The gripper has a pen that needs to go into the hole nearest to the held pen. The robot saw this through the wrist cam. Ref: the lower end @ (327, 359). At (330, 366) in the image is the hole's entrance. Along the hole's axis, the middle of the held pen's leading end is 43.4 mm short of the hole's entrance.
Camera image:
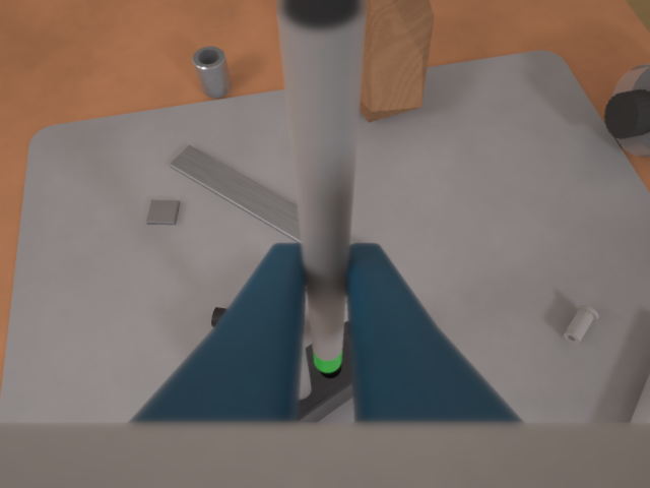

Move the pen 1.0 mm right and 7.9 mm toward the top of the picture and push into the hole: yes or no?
No. Tilt the pen's upper end 3° toward the bottom of the picture, pivoting on its lower end. Then make that move, and push it straight in.
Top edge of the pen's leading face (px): (327, 349)
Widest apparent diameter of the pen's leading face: 21 px
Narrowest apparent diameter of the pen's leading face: 21 px
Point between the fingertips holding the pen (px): (326, 271)
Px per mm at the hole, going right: 2.5
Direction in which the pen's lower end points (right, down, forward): [0.01, 0.51, 0.86]
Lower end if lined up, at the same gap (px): (331, 334)
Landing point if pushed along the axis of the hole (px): (327, 387)
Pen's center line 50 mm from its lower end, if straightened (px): (328, 301)
